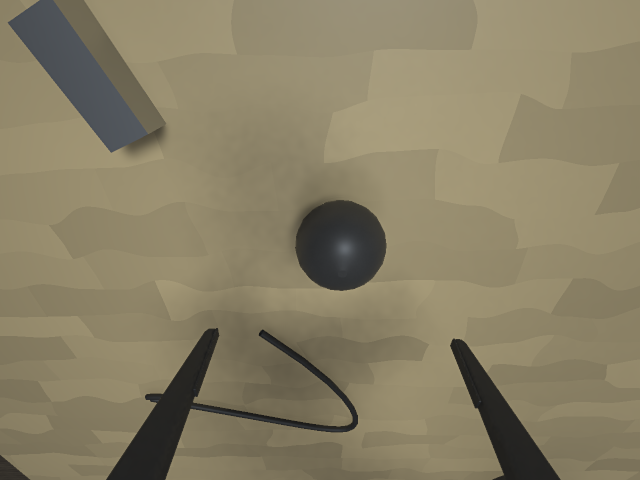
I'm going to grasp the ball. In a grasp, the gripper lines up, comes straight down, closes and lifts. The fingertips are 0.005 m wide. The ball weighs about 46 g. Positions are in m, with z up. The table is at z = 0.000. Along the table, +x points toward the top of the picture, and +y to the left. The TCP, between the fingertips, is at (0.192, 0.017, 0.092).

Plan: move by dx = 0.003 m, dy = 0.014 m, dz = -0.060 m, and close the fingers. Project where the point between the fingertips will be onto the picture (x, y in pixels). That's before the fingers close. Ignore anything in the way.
(309, 248)

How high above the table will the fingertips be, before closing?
0.032 m

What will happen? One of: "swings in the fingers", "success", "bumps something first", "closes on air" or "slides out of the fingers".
success
